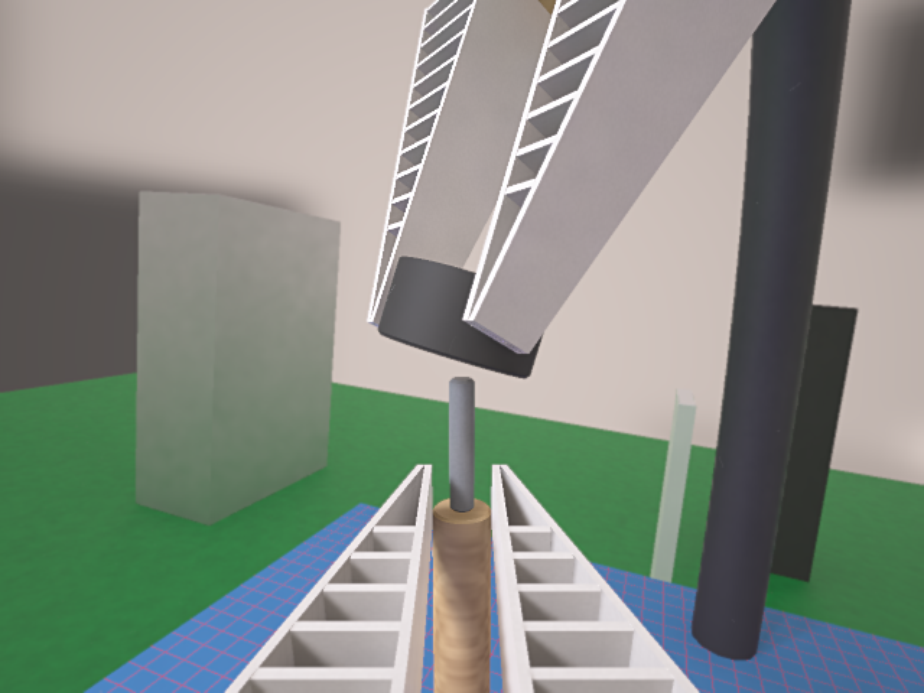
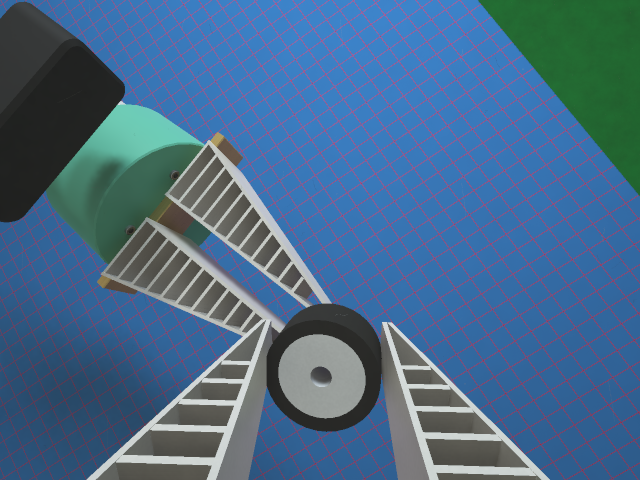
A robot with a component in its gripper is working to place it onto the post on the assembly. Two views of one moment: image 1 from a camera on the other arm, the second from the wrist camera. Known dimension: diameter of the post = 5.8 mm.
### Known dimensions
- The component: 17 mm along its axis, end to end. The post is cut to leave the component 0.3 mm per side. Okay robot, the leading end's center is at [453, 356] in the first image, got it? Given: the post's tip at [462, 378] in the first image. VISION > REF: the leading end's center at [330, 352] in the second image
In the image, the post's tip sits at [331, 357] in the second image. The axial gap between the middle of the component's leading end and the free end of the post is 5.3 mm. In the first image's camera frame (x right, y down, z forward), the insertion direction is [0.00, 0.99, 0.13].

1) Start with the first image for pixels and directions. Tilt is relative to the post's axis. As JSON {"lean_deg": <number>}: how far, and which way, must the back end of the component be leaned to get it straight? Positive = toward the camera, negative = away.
{"lean_deg": 6}
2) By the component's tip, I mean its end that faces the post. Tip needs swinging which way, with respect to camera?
Away from the camera.
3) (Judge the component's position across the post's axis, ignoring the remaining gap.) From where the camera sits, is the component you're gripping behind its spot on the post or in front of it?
In front
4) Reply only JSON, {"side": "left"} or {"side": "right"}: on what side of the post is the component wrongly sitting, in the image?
{"side": "left"}
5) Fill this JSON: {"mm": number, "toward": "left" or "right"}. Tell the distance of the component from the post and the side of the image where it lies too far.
{"mm": 2.0, "toward": "left"}
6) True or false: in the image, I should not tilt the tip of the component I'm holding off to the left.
True
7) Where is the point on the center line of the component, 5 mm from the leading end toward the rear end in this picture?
[459, 334]
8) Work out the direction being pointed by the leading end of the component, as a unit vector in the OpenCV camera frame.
[-0.29, 0.96, 0.02]
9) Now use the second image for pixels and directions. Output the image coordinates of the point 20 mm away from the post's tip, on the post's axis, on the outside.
[326, 367]
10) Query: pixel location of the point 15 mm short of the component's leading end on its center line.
[322, 373]
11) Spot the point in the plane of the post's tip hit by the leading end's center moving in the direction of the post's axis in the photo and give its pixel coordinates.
[331, 350]
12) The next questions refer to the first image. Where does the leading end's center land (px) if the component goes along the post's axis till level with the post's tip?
[453, 379]
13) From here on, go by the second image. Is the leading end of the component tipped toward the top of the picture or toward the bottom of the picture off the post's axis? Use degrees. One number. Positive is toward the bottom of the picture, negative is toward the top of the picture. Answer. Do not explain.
-17
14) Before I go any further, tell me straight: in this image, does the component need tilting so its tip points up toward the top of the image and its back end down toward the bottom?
No
